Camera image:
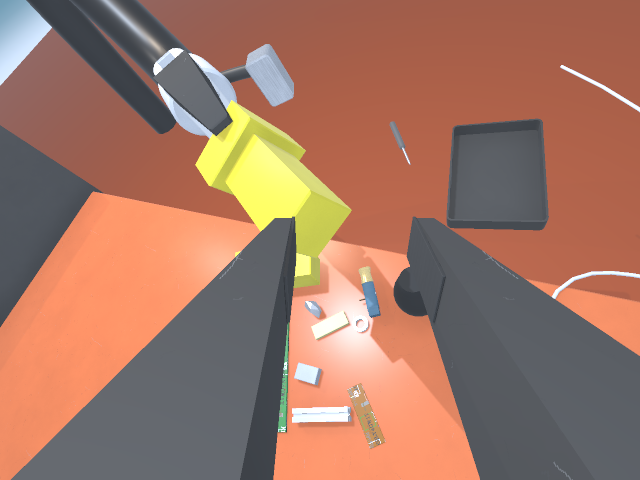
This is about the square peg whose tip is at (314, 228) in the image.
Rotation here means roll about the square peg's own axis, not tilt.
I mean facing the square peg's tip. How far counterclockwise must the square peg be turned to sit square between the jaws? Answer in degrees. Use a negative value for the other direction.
-20
